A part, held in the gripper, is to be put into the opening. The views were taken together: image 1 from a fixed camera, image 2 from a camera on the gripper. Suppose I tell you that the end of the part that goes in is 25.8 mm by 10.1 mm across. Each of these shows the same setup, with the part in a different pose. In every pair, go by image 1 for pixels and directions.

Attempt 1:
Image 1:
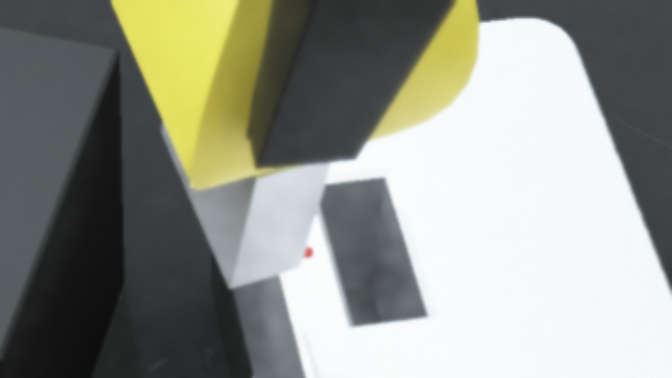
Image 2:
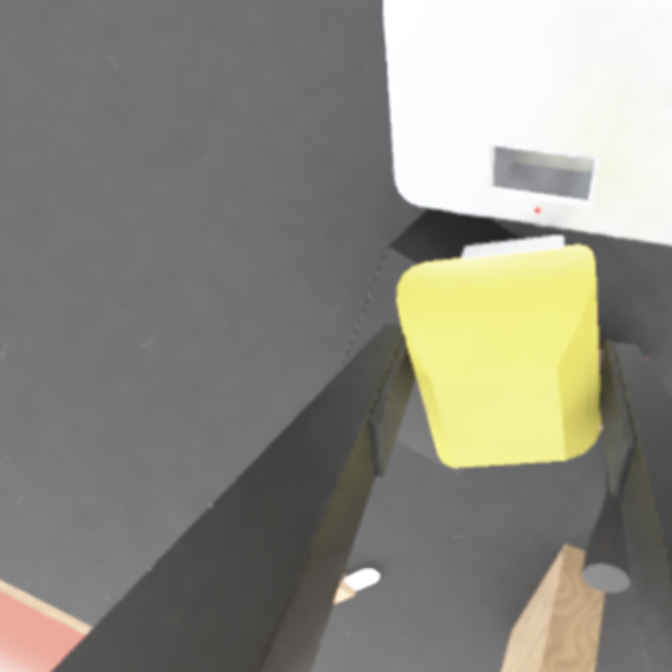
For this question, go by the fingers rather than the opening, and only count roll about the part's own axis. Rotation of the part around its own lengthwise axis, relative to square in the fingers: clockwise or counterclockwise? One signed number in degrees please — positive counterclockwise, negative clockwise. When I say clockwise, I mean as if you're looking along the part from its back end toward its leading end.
+12
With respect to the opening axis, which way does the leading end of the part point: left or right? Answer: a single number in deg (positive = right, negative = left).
-6
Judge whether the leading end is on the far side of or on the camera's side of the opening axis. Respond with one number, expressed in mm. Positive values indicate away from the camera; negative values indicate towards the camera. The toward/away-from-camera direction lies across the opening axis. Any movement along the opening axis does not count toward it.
-2.2
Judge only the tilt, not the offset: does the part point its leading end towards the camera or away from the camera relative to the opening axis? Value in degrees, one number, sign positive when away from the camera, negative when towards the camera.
+10
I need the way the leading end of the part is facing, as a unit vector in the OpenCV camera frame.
[-0.11, 0.38, 0.92]
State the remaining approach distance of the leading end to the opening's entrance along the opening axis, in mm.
8.6 mm

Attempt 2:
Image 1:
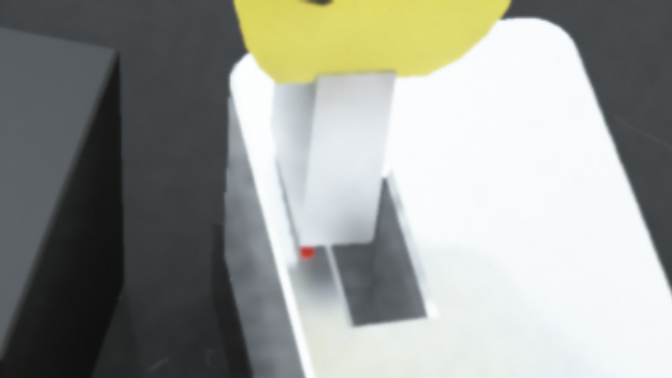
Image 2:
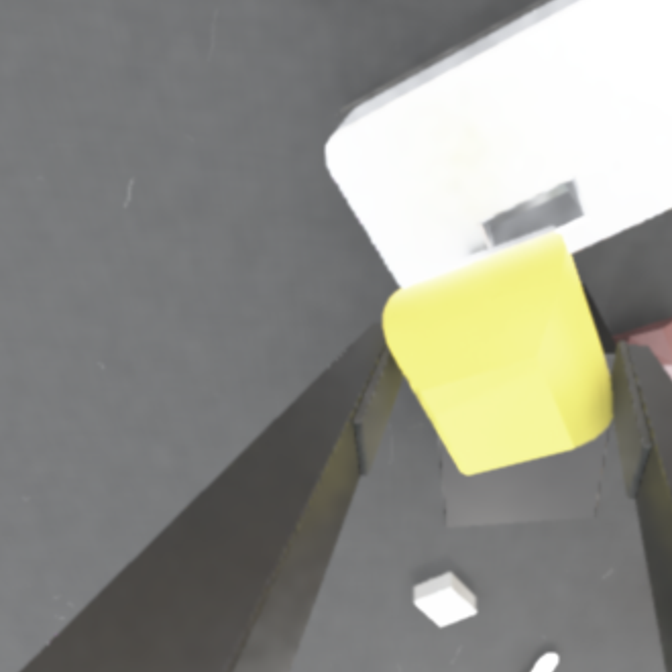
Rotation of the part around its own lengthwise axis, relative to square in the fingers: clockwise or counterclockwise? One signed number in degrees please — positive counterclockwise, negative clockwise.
+25
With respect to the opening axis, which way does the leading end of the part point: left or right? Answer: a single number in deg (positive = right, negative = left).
-1
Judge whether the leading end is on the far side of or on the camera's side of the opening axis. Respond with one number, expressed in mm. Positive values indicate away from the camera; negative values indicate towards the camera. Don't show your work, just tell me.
+6.4
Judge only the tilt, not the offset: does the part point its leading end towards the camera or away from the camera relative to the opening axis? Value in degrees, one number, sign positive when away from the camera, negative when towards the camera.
-8
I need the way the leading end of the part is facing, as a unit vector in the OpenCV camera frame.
[-0.05, 0.66, 0.75]
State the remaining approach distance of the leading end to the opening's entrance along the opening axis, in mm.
3.6 mm
